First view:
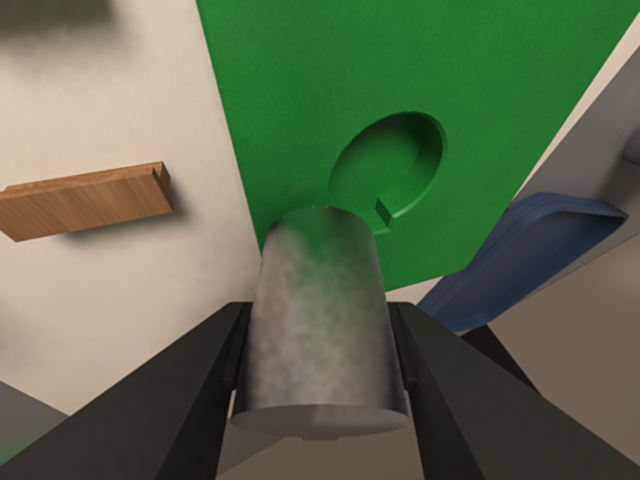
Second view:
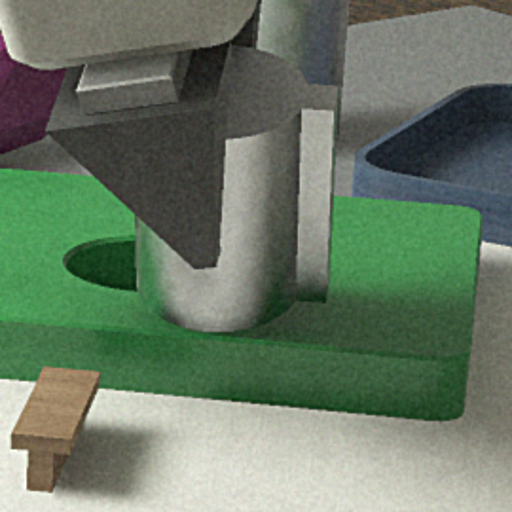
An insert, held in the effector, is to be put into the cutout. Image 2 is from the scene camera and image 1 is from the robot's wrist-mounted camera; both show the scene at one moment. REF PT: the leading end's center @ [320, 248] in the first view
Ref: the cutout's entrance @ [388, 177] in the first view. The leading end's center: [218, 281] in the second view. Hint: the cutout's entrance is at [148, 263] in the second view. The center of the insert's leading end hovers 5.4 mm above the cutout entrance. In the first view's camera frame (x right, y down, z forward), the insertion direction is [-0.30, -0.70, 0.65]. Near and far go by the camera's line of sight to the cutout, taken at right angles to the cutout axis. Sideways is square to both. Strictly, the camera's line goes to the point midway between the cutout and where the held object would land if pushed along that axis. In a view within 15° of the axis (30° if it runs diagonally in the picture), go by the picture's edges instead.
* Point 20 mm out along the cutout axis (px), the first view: [424, 220]
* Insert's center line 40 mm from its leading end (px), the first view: [320, 381]
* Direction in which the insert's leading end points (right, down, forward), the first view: [0.00, -0.73, 0.69]
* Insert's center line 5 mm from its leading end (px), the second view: [219, 263]
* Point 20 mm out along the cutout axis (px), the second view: [152, 178]
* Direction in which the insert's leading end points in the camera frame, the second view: [0.06, 0.75, 0.66]
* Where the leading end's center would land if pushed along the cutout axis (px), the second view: [217, 305]
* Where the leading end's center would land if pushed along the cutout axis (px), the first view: [315, 236]
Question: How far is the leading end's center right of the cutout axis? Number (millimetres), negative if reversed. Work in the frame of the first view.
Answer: -29.7
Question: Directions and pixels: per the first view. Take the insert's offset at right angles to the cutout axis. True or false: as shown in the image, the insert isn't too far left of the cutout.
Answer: False
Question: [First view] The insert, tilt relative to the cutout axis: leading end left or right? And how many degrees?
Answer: Right, 15.0°
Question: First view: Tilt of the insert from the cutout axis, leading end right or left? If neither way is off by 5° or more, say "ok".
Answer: Right
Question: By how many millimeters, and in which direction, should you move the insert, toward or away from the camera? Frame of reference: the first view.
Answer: 6.1 mm toward the camera
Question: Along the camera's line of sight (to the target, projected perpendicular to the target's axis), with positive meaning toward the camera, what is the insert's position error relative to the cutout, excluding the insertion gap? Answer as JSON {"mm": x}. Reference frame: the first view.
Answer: {"mm": -6.1}
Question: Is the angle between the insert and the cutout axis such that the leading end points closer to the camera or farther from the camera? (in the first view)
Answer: Farther
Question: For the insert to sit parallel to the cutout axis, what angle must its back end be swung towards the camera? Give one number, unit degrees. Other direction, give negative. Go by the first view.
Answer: -8.7
